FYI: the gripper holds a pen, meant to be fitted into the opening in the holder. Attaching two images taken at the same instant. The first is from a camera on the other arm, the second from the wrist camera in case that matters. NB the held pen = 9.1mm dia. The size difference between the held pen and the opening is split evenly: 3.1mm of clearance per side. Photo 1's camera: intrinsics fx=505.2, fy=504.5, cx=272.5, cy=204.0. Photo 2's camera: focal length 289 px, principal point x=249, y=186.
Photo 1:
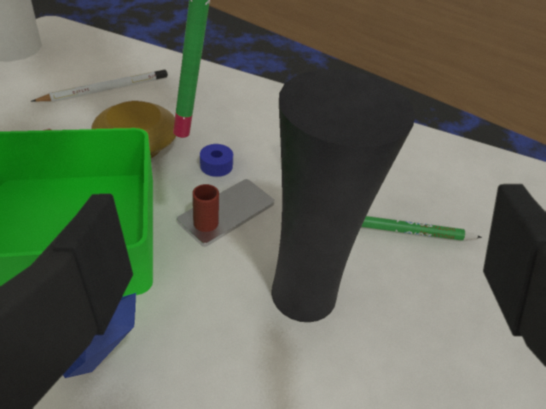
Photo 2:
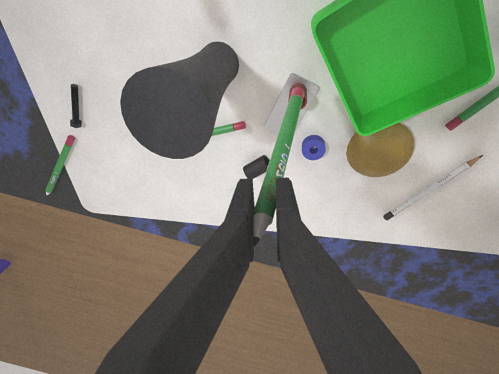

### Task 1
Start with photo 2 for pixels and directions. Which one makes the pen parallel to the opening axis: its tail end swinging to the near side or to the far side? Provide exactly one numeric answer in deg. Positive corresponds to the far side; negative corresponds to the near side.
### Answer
-7
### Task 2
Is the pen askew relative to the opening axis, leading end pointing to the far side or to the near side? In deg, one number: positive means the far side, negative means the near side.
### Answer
-7
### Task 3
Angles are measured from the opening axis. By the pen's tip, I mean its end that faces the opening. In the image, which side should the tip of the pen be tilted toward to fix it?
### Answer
Left
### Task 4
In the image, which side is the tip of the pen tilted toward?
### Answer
Right
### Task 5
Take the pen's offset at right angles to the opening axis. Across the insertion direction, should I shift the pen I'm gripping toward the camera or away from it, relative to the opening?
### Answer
I should shift it away from the camera.
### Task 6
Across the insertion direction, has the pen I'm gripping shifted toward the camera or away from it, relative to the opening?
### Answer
It has shifted toward the camera.
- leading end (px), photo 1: x=181, y=134
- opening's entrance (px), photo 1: x=205, y=192
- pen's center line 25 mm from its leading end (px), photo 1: x=186, y=93
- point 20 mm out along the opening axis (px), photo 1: x=205, y=170
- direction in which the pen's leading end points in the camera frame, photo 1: [-0.23, 0.75, 0.63]
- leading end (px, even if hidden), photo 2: x=298, y=92
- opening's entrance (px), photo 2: x=297, y=101
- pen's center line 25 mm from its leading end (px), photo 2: x=293, y=108
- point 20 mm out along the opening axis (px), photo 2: x=297, y=108
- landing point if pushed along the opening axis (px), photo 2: x=299, y=68
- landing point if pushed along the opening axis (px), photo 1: x=185, y=222
